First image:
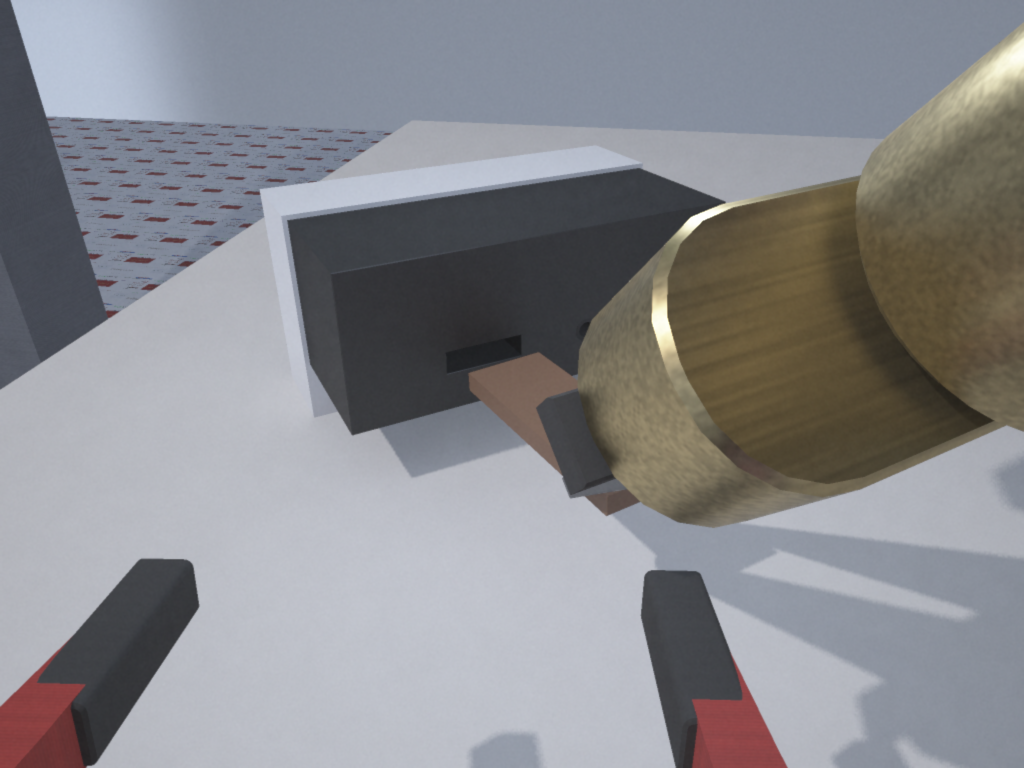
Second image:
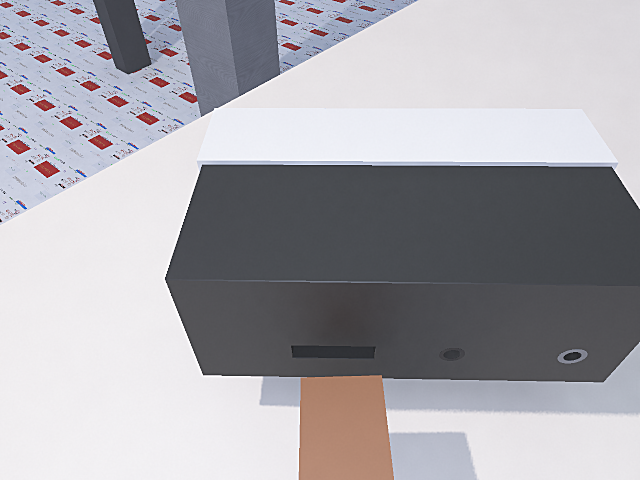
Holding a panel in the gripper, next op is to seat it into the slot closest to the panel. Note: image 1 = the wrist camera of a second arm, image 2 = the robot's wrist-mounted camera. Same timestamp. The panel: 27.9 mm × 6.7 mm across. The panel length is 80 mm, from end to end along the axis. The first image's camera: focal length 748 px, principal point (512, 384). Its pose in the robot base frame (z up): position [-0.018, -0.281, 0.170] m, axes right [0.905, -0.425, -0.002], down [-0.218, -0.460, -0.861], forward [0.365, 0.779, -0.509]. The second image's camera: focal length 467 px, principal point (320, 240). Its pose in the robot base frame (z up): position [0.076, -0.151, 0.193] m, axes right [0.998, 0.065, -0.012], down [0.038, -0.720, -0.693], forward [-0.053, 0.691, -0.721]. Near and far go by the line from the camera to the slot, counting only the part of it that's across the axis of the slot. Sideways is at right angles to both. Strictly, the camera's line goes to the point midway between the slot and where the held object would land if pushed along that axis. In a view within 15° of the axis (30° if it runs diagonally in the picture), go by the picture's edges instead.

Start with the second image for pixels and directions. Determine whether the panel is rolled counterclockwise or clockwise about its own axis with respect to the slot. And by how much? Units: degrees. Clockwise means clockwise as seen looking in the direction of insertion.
counterclockwise, 1°

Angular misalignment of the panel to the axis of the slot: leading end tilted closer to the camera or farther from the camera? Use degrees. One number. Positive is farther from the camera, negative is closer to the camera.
+2

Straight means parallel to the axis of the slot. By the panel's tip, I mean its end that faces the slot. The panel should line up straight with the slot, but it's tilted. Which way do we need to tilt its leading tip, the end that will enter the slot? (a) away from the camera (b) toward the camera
b

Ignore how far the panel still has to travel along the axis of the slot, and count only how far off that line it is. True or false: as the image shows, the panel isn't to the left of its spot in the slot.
True

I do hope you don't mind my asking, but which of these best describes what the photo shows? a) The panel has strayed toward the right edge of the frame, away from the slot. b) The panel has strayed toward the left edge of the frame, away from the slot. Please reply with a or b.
a

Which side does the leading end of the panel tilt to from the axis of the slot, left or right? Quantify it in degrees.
left, 2°

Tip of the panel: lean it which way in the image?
Right

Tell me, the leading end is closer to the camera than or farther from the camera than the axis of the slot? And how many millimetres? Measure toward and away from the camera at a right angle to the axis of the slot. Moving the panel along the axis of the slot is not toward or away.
farther, 2.8 mm

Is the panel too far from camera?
Yes
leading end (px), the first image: (504, 370)
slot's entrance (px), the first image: (485, 354)
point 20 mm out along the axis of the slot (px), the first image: (511, 379)
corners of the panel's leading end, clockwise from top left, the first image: (468, 372), (538, 352), (538, 368), (469, 390)
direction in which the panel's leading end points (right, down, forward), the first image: [-0.49, -0.41, 0.77]
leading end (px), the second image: (341, 380)
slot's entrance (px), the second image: (333, 352)
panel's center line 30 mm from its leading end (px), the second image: (345, 471)
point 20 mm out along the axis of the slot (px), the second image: (332, 406)
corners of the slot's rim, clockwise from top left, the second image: (291, 345), (375, 346), (373, 359), (292, 357)
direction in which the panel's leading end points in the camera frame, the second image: [-0.01, -0.69, 0.72]
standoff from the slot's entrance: 9.5 mm
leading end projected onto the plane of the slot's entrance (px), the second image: (341, 356)
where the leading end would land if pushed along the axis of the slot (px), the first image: (492, 359)
